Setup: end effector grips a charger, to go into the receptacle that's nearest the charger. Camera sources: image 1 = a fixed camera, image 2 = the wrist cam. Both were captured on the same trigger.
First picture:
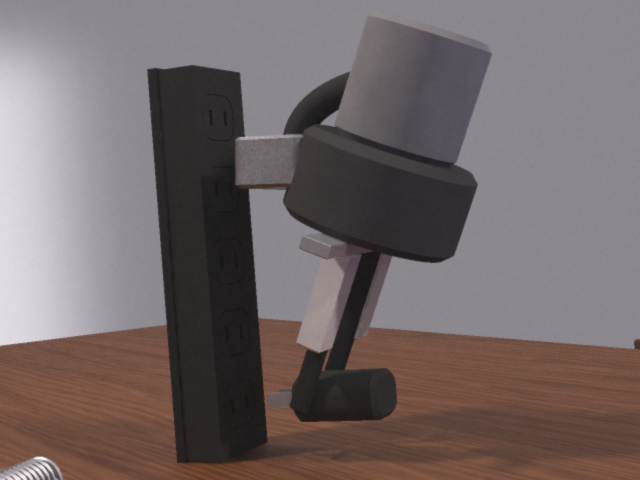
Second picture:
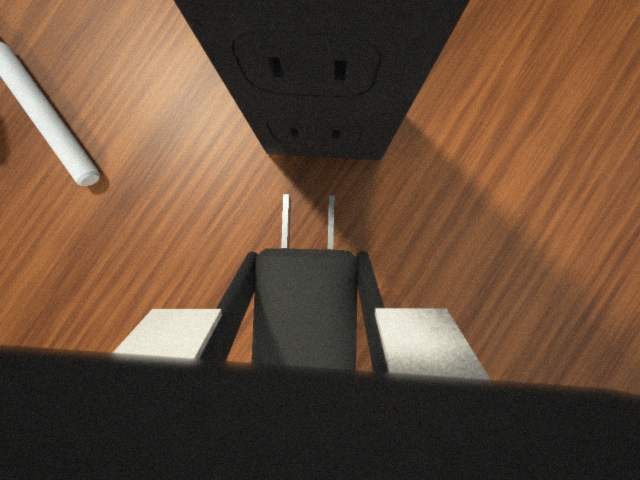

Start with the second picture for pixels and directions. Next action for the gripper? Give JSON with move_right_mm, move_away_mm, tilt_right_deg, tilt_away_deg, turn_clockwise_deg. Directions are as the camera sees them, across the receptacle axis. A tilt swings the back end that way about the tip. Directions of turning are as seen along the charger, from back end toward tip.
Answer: {"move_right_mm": 0.4, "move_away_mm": 3.2, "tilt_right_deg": -2, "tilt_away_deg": 2, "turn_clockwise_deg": 0}
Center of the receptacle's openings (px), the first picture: [239, 403]
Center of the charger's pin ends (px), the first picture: [274, 397]
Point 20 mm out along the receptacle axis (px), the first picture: [275, 404]
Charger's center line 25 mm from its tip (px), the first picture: [321, 395]
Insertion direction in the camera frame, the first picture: [-0.89, 0.05, 0.46]
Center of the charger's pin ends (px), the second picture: [309, 196]
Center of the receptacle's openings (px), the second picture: [314, 133]
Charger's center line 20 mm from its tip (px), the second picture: [307, 266]
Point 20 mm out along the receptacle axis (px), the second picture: [310, 199]
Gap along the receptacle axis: 20 mm
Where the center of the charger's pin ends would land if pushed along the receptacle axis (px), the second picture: [313, 129]
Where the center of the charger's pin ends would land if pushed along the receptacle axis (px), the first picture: [238, 397]
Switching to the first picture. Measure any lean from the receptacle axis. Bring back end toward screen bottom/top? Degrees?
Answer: Toward screen bottom, 2°
